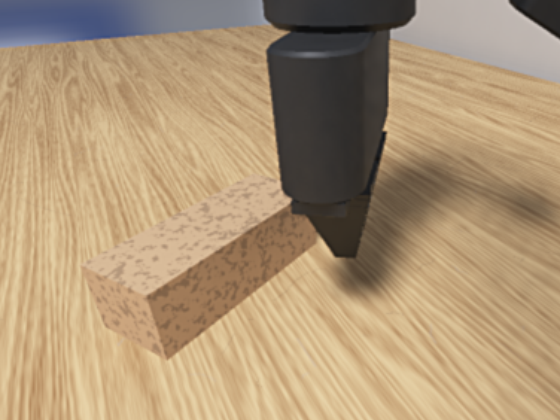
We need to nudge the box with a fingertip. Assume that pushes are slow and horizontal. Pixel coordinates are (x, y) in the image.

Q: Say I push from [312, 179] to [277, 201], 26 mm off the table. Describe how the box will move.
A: It slides along with almost no turn.
